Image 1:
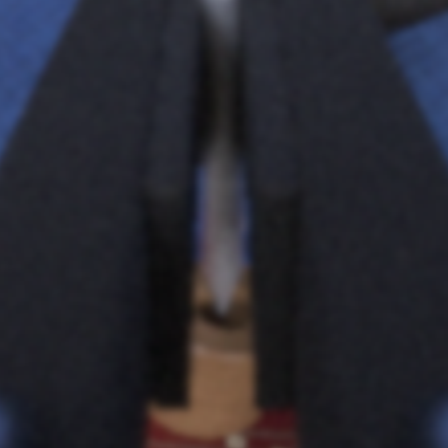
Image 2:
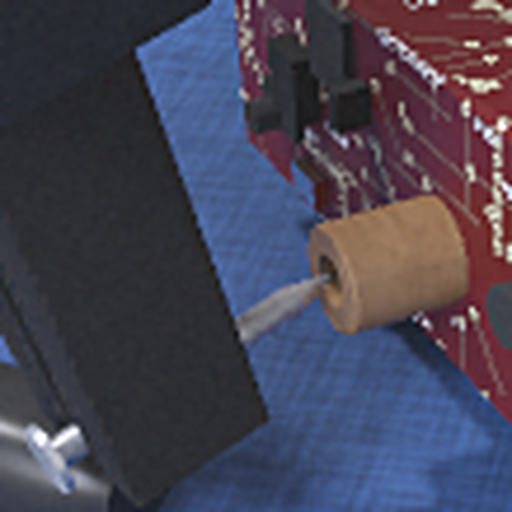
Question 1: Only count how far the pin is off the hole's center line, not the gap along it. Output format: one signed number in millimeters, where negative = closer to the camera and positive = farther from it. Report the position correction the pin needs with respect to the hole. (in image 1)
1

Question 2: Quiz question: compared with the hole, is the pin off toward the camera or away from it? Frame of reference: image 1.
Toward it

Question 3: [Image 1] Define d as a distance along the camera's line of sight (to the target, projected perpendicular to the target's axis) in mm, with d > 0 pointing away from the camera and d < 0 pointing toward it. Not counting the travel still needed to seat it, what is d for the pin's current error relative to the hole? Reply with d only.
-1

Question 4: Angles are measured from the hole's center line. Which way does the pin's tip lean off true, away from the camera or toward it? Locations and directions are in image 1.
Toward

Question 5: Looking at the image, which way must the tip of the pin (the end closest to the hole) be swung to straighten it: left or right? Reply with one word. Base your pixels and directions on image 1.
left

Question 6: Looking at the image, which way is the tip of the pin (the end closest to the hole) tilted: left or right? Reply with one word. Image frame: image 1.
right
